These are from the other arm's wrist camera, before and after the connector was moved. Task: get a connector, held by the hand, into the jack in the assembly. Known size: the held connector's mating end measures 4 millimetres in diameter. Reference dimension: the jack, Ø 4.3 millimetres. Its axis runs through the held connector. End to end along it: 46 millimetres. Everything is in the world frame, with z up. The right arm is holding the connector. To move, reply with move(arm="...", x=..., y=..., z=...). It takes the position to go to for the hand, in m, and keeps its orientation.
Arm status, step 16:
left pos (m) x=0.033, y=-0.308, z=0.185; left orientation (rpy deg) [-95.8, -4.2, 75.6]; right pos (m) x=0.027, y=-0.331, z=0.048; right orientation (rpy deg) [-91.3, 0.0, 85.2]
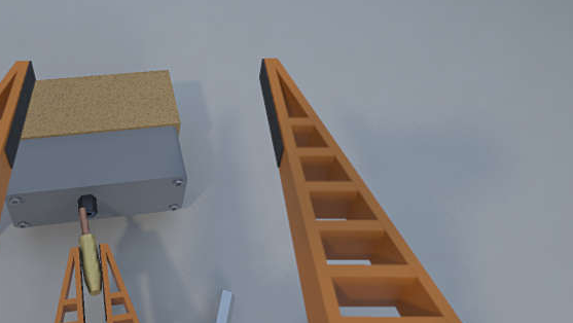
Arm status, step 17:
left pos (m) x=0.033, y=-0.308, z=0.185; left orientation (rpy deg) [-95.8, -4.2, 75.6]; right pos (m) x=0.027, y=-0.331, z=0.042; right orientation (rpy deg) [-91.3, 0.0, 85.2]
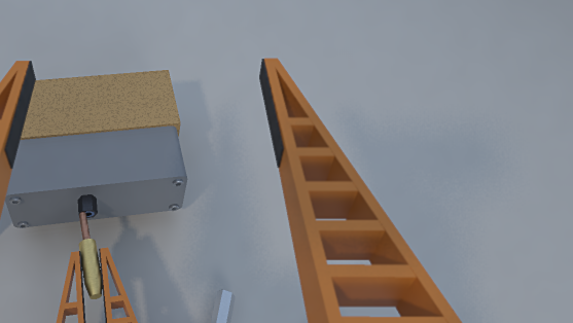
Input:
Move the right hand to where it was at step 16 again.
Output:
move(arm="right", x=0.027, y=-0.331, z=0.048)
